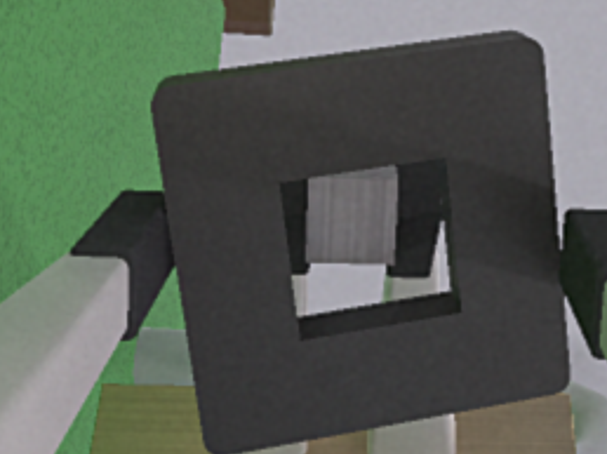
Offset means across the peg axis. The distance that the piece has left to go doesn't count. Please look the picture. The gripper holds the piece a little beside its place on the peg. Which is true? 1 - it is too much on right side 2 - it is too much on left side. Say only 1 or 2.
1
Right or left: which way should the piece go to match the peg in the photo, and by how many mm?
Left, 1.8 mm
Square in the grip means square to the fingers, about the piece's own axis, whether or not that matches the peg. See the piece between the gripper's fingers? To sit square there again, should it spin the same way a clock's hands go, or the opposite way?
It should spin the same way as a clock's hands, by 9°.
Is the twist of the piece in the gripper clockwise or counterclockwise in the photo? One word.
counterclockwise
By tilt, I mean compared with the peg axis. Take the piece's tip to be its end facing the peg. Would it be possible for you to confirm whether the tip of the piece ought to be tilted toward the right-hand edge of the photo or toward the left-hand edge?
It ought to be tilted toward the right-hand edge.
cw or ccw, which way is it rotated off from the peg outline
ccw
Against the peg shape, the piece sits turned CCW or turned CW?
CCW
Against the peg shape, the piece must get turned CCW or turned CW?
CW
